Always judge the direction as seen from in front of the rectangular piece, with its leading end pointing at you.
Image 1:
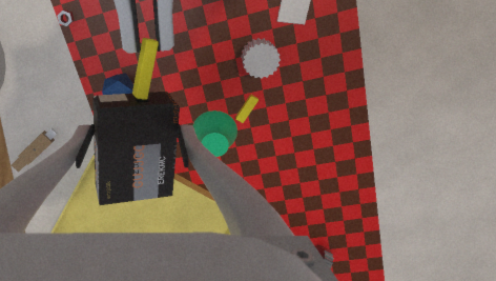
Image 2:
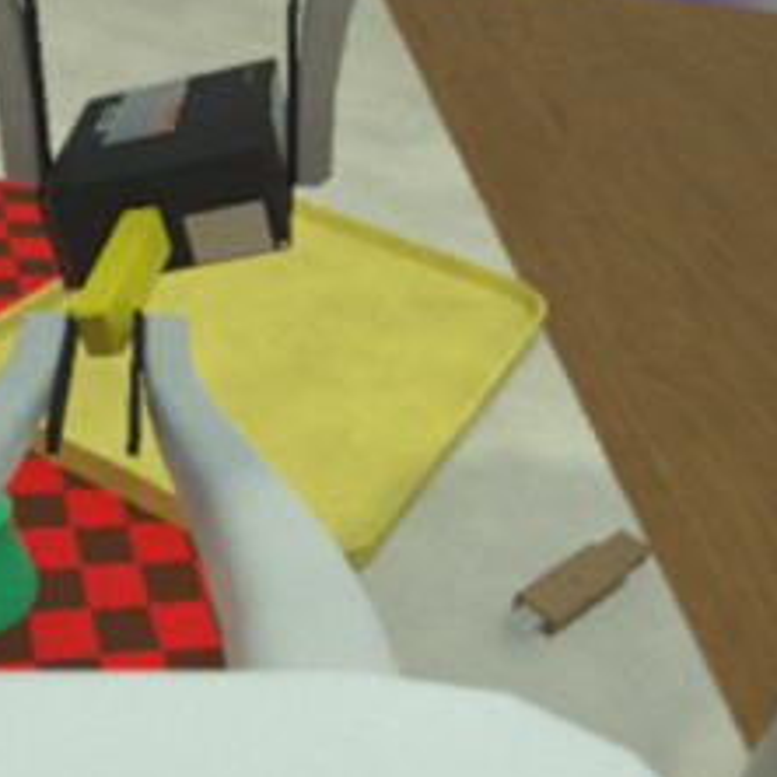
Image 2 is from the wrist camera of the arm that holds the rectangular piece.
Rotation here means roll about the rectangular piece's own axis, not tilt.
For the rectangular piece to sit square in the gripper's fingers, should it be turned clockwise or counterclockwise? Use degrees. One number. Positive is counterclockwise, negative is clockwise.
19
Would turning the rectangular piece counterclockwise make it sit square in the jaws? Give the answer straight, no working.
yes
